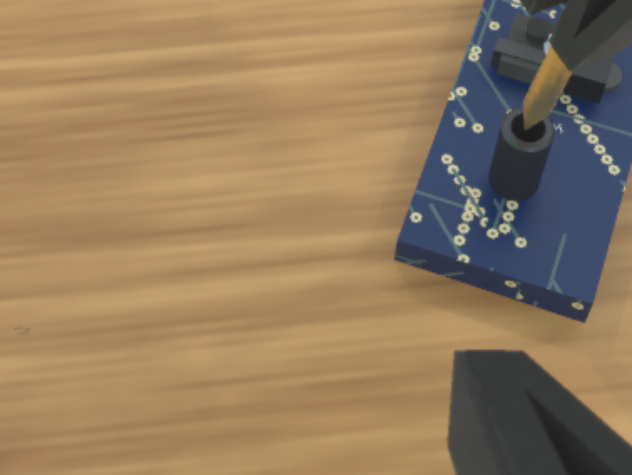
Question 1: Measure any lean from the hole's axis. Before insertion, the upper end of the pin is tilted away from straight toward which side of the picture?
Right
